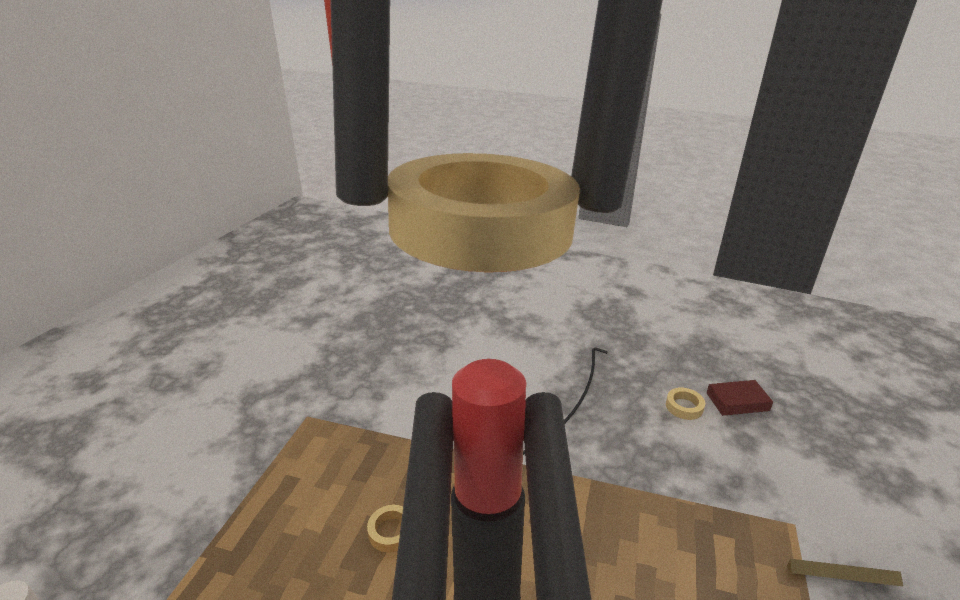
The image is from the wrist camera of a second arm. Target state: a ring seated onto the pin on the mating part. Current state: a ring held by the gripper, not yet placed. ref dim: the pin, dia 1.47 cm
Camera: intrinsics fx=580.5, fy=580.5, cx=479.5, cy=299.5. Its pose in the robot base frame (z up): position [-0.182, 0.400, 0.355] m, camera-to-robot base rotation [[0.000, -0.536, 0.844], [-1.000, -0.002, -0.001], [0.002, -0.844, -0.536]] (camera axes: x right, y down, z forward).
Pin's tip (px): [489, 374]
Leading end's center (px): [481, 230]
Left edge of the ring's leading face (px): [389, 226]
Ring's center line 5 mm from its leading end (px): [482, 203]
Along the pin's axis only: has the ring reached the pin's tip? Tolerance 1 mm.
No
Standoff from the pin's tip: 29.0 mm
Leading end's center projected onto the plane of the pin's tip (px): [480, 367]
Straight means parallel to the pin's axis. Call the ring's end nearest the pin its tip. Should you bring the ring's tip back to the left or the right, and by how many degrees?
The right, 2.7°
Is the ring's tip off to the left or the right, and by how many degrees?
The left, 2.7°
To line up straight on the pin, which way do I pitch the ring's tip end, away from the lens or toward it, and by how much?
Toward the lens, 1.9°
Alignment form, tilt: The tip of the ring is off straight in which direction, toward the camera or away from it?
The tip is off straight by 1.9° away from the camera.
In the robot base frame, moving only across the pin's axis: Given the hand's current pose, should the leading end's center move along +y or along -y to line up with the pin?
-y
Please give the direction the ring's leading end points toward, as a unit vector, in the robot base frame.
[-0.04, 0.05, -1.00]
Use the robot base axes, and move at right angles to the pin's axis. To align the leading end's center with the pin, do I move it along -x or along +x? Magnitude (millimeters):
-x, 2.1 mm
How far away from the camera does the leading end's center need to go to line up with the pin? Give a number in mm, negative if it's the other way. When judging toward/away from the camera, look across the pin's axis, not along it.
-2.1
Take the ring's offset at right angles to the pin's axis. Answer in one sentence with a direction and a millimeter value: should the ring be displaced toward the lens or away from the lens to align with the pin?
It should be displaced 2.1 mm toward the lens.
